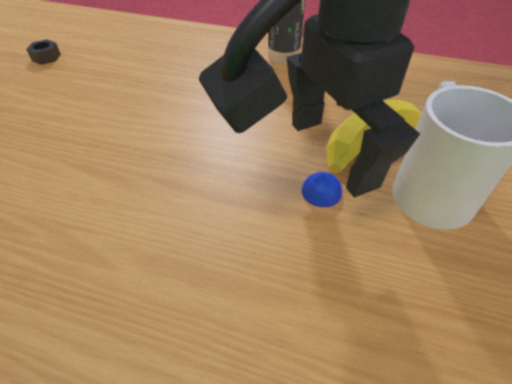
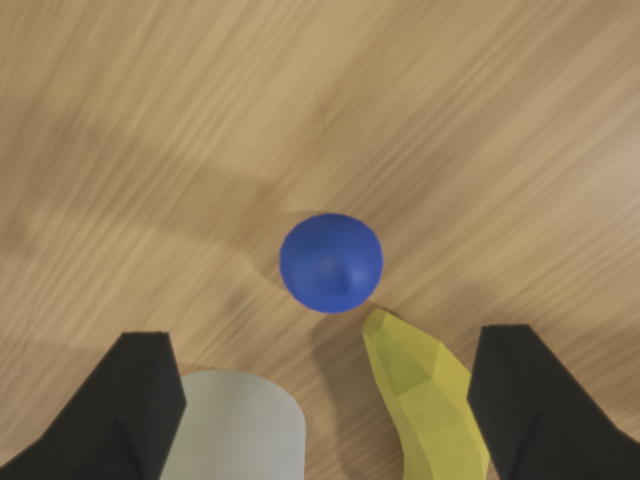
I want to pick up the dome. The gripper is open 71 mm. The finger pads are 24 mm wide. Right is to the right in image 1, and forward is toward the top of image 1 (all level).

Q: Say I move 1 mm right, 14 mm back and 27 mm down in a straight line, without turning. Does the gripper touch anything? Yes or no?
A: No
